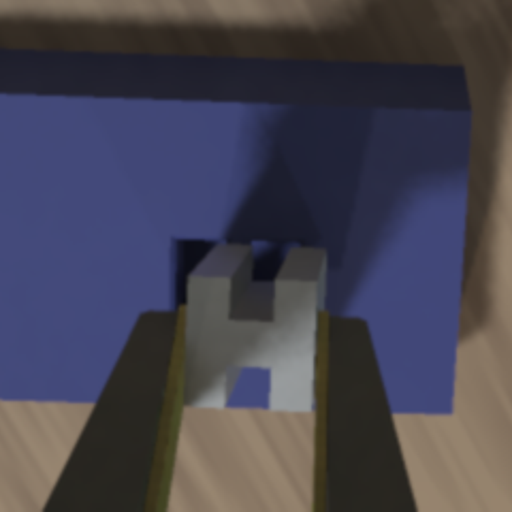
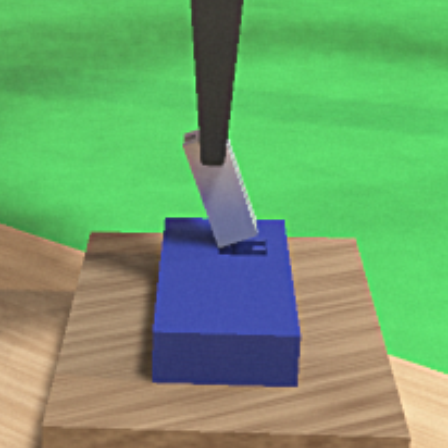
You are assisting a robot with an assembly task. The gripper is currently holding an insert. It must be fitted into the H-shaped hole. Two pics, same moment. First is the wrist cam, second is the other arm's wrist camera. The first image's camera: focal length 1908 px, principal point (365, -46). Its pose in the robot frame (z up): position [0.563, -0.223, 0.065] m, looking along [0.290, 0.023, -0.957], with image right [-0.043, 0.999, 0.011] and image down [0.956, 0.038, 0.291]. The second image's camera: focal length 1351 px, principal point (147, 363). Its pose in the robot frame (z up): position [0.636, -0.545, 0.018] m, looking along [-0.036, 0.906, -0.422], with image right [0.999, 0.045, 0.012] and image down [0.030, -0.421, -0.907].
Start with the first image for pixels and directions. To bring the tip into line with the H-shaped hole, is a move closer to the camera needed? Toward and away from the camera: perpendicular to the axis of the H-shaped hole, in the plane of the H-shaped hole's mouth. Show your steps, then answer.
The first image: tip at (269, 301), H-shaped hole at (236, 299)
The second image: tip at (237, 234), H-shaped hole at (241, 246)
Let g be the gap along the axis, d the offset away from the first image's camera, and s the offset to the right in the first image
s ≈ 3.1 mm
In the first image it looks -0.1 mm out along the axis: 0.46 g + 0.89 d - 0.02 s = -0.1
In the second image it looks 3.0 mm out along the axis: 0.94 g - 0.01 d + 0.34 s = 3.0
Solving: g = 2.1 mm, d = -1.1 mm
=> no
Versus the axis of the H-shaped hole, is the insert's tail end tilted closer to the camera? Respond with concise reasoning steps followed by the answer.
Tip at (269, 301)
20 mm back along its center line: (255, 331)
If it were straight, that would be at (260, 413)
The difference has a component of 74.4 px closer to the camera
At about 10.86 px/mm, that's 74.4 / 10.86 = 6.9 mm
Its tail end leans asin(6.9 / 20) = 20° that way, so its tip points farther from the camera
=> yes
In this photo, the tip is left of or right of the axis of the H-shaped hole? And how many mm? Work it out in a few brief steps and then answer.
Tip at (269, 301), H-shaped hole at (236, 299)
Gap along the axis ≈ 2.1 mm
Pushed straight in, it lands at (270, 290)
Its miss has a component of 33.5 px right
Scale that way ≈ 10.7 px/mm
Offset = 33.5 / 10.7 = 3.1 mm
=> right, 3.1 mm
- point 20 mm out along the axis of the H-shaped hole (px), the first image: (223, 409)
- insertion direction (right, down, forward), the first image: [-0.01, -0.29, 0.96]
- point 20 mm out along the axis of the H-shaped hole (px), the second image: (245, 168)
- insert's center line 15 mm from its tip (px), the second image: (218, 179)
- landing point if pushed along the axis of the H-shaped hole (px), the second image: (237, 241)
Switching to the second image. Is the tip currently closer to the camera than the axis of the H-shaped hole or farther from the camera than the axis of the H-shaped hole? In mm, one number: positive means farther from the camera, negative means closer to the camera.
+3.2
